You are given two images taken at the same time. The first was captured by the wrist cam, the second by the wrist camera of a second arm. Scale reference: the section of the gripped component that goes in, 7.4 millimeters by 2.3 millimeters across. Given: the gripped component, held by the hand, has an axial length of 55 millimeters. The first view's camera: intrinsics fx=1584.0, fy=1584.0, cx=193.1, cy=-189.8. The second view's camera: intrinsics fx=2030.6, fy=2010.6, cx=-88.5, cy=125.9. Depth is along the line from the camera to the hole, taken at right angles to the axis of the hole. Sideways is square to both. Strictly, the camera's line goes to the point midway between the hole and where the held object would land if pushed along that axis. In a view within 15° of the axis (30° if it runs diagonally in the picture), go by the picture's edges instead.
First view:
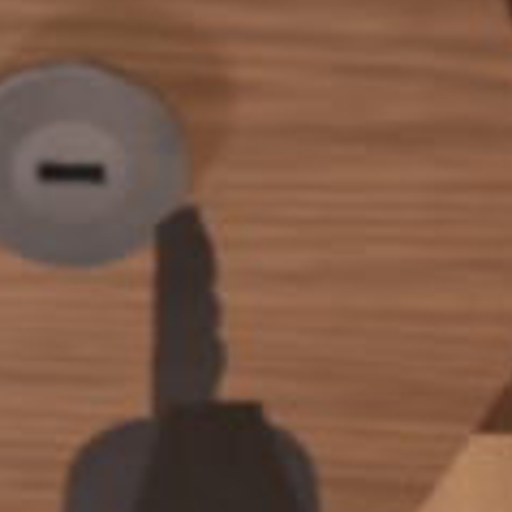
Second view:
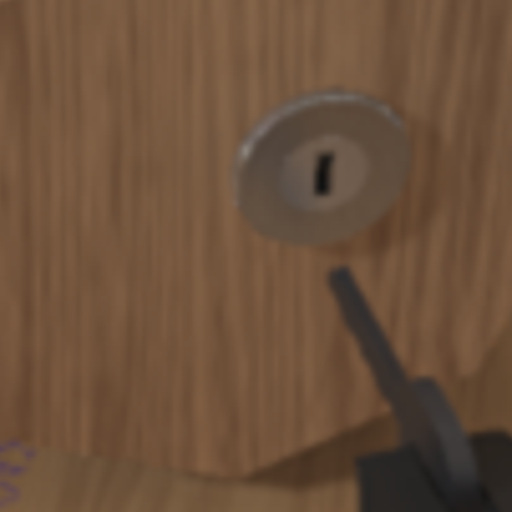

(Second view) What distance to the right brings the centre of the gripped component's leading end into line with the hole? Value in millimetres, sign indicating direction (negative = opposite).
6
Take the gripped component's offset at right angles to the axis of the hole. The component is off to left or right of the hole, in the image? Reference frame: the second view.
Left
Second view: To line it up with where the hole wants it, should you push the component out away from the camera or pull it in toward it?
Pull in
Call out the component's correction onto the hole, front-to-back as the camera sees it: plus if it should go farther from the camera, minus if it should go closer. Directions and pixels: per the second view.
-12 mm
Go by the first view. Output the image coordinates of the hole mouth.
(71, 172)
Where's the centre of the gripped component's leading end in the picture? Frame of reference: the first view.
(189, 216)
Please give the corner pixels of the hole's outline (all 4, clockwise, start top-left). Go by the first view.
(37, 161), (105, 164), (104, 184), (36, 181)
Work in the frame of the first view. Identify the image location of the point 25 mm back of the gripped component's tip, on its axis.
(190, 371)
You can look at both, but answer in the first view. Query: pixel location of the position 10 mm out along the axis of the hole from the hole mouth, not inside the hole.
(65, 224)
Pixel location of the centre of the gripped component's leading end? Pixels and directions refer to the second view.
(334, 274)
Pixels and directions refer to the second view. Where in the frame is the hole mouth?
(323, 174)
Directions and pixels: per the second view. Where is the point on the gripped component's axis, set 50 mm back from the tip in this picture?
(454, 499)
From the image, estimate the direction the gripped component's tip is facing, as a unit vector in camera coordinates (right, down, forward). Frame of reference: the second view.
[-0.14, -0.53, 0.84]
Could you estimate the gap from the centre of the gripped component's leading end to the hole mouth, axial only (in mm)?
7 mm
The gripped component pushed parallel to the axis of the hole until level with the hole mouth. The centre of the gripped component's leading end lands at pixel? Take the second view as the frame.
(319, 246)
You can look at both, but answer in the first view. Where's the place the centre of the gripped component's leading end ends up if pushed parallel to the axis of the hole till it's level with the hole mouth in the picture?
(189, 178)
